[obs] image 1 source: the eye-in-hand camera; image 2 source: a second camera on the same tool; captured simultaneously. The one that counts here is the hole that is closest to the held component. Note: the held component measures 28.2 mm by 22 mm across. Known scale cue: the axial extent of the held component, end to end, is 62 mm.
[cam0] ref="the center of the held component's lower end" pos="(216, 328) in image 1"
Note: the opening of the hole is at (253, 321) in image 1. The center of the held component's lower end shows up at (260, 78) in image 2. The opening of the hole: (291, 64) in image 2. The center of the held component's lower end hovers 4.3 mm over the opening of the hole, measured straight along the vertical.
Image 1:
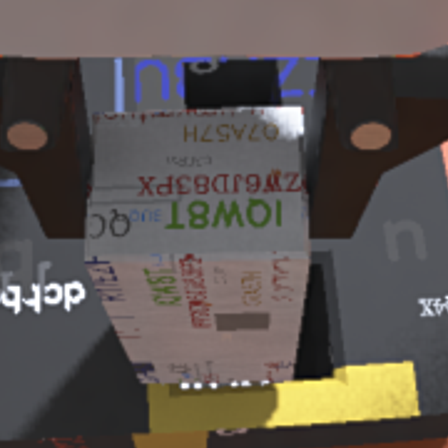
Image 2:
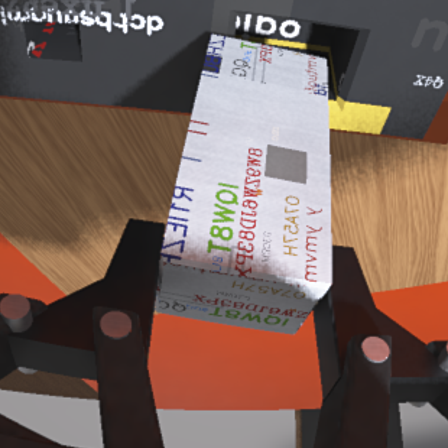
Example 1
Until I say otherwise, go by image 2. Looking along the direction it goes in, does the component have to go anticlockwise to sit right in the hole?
Yes

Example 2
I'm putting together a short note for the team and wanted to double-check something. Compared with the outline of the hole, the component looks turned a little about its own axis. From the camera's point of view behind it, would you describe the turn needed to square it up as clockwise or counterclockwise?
Counterclockwise

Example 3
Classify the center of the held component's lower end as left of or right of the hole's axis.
Left

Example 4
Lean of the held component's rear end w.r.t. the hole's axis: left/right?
Left

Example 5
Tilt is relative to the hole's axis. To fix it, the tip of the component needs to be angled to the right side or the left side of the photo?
It needs to be angled to the left side.

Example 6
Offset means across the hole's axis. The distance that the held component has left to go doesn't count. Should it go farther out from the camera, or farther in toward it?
Farther in toward the camera, 0.8 mm.

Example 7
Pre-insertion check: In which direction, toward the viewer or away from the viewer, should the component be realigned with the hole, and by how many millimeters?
Toward the viewer, 0.8 mm

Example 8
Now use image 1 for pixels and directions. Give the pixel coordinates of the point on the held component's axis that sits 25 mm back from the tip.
(209, 281)

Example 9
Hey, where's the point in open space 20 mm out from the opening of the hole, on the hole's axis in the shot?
(261, 285)

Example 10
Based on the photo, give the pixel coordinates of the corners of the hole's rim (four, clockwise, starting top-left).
(172, 267), (323, 260), (336, 376), (179, 386)

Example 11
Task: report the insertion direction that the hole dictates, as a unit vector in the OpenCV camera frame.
[-0.01, 0.34, 0.94]

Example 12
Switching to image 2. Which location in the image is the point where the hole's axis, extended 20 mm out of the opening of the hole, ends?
(294, 118)

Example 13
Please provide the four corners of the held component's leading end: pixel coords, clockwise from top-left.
(214, 35), (322, 59), (300, 117), (202, 97)

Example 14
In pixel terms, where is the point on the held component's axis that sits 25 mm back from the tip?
(252, 151)

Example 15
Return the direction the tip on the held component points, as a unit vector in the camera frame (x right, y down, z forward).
[0.07, -0.74, 0.67]

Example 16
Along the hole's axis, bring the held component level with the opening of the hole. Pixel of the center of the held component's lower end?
(260, 68)

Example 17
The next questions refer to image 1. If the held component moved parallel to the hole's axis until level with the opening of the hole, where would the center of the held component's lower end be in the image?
(215, 335)
